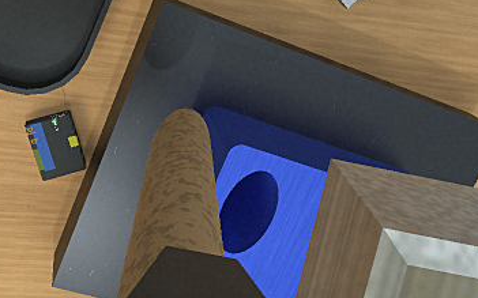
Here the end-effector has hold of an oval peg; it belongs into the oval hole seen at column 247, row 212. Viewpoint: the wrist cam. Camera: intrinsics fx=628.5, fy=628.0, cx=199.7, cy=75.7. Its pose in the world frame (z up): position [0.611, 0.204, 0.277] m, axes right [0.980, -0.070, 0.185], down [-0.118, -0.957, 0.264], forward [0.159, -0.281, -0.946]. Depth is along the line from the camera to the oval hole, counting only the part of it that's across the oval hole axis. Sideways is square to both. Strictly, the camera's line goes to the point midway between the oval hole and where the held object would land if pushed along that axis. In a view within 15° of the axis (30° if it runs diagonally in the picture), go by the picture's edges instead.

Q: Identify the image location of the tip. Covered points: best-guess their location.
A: x=179, y=156
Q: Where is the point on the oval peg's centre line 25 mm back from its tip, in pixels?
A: x=177, y=180
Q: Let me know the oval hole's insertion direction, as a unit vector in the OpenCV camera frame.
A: [-0.19, -0.26, 0.95]
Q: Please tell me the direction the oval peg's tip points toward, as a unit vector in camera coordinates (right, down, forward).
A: [-0.02, -0.17, 0.99]
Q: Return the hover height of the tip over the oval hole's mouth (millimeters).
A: 6.8
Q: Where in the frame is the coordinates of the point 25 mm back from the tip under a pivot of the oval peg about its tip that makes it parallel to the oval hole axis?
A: x=191, y=187
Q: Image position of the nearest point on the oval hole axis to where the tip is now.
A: x=252, y=221
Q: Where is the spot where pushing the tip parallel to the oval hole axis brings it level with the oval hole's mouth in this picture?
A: x=176, y=149
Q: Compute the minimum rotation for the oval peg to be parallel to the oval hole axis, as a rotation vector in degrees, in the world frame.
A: [7, 9, 0]
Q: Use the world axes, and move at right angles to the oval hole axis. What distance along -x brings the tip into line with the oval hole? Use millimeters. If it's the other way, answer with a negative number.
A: -24.6
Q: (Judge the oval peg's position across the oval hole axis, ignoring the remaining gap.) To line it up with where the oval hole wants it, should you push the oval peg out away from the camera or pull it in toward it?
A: Push out
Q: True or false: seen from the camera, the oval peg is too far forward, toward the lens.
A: True
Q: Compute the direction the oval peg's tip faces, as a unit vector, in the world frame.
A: [0.16, -0.12, -0.98]
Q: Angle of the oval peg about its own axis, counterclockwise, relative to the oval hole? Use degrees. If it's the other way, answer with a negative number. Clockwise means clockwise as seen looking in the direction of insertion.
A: 10
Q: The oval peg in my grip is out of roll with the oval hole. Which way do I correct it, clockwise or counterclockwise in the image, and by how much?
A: Clockwise, by 10°.
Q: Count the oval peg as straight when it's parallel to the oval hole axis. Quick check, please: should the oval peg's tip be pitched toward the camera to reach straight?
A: Yes
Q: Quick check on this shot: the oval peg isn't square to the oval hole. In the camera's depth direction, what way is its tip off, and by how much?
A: Away from the camera, 10°
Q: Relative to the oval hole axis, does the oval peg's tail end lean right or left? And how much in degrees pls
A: 6° left
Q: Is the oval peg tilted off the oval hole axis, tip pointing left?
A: No
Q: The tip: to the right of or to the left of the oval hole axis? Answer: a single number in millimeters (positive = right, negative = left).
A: -13.3
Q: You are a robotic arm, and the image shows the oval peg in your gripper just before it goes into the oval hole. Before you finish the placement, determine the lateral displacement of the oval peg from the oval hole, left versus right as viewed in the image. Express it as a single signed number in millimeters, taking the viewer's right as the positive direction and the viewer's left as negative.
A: -13.3 mm
